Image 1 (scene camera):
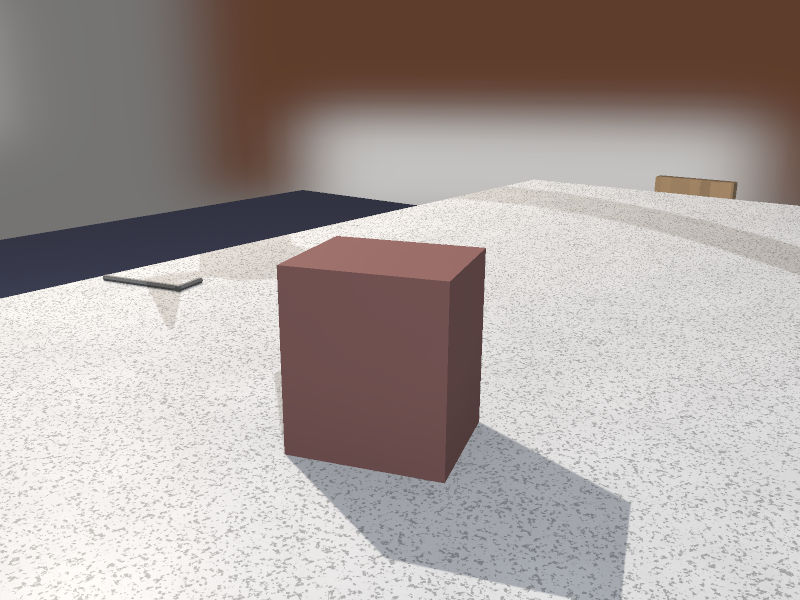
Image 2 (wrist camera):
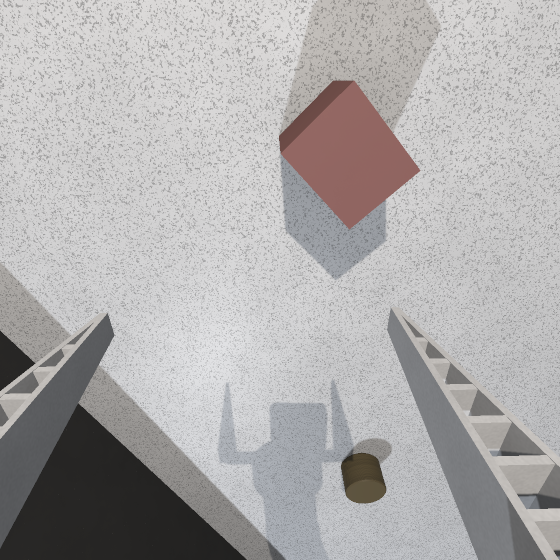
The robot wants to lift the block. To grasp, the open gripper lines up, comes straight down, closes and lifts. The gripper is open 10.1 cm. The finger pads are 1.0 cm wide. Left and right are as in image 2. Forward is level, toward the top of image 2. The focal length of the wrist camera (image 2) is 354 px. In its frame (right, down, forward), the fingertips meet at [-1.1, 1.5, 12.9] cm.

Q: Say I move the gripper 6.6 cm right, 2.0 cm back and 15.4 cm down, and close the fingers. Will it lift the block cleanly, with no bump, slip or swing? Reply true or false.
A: false
